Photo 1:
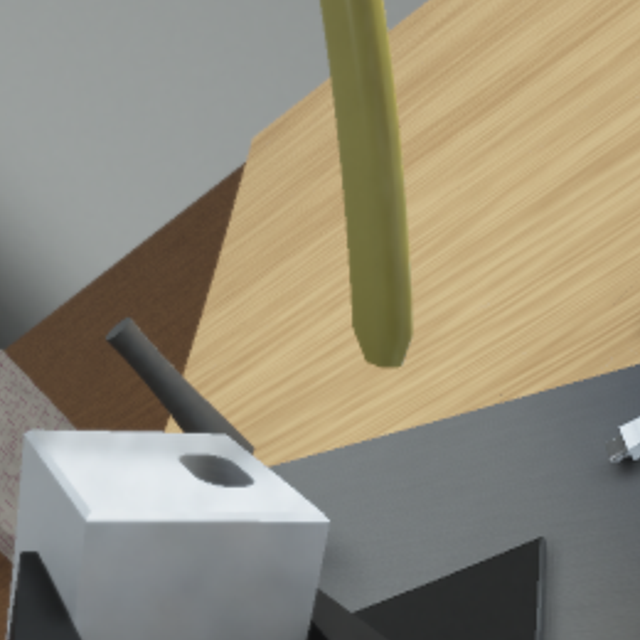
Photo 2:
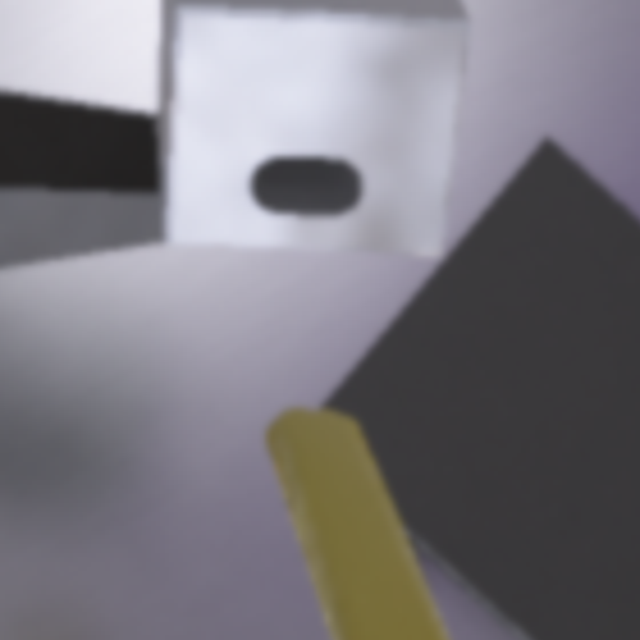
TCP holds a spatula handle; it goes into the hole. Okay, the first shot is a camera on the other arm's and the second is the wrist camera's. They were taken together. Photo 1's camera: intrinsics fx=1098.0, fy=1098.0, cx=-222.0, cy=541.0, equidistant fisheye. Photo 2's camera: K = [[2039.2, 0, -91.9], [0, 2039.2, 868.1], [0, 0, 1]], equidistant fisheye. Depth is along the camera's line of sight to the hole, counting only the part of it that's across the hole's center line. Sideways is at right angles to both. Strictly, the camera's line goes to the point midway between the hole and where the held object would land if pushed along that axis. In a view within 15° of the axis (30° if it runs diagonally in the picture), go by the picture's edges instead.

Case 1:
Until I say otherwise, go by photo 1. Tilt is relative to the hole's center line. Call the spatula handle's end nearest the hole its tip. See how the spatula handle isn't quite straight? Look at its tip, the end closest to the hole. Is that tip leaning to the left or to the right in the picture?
Right
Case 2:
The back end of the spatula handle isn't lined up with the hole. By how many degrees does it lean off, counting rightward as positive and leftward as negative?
-10°
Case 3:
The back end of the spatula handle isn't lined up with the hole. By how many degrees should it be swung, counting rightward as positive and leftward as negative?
+10°
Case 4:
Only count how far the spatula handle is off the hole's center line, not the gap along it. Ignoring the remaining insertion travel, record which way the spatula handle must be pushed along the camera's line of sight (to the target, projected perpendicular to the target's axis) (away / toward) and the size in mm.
Toward, 10.4 mm
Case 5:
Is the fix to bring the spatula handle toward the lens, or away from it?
Toward the lens, 10.4 mm.
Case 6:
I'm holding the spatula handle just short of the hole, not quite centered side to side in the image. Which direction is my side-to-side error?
Rightward.
